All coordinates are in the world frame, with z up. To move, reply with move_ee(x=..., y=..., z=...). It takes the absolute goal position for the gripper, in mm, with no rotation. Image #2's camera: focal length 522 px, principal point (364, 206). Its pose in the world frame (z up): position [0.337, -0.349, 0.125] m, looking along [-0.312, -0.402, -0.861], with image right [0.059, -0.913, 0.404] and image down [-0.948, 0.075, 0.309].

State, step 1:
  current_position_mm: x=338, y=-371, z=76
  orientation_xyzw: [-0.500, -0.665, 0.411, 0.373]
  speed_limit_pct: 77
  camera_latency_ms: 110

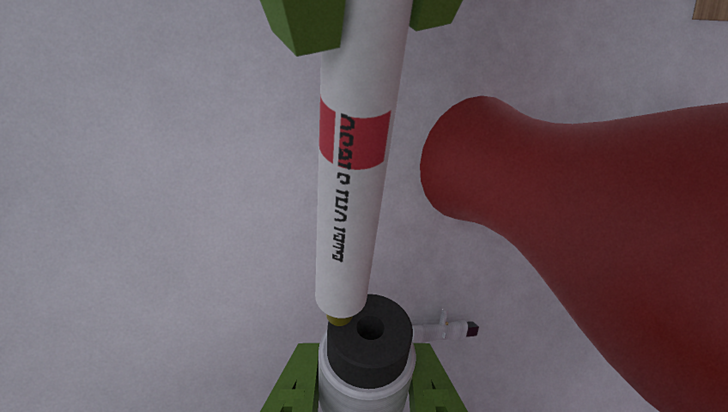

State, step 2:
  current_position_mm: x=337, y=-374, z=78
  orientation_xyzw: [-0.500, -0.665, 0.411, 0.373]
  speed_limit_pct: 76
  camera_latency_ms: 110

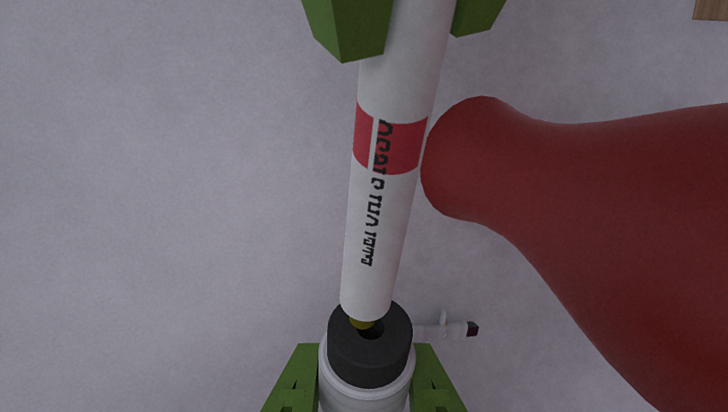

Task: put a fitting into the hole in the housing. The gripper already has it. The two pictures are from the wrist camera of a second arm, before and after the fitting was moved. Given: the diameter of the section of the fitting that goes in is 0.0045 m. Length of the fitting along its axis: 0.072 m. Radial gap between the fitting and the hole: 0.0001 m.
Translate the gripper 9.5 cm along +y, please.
move_ee(x=337, y=-279, z=78)
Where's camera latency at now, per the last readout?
110 ms
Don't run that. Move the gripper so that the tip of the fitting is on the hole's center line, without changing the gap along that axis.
move_ee(x=336, y=-375, z=80)
